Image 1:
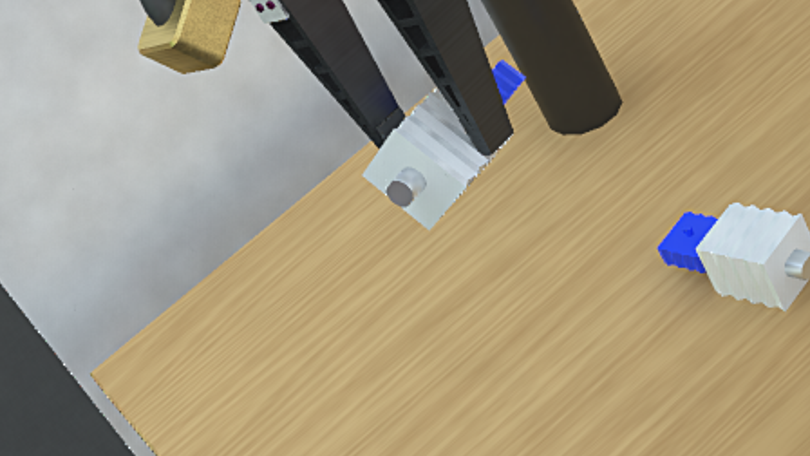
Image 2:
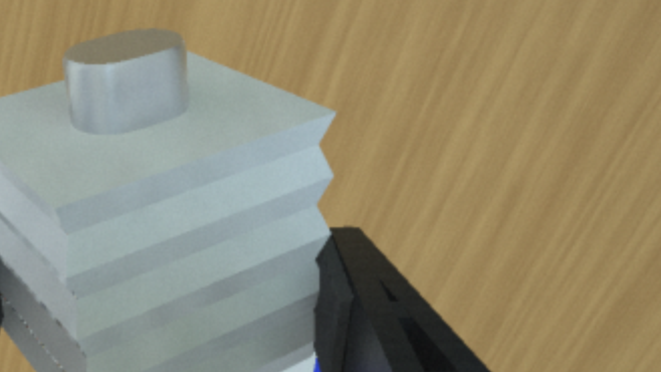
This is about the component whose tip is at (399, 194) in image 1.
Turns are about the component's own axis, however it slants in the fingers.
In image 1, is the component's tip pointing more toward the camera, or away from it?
Toward
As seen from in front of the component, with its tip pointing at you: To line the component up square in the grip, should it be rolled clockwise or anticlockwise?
Clockwise
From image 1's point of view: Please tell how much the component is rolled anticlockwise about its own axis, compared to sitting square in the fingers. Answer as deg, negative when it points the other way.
31
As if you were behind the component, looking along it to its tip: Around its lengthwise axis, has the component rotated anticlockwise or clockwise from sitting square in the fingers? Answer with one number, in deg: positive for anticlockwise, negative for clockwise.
-31
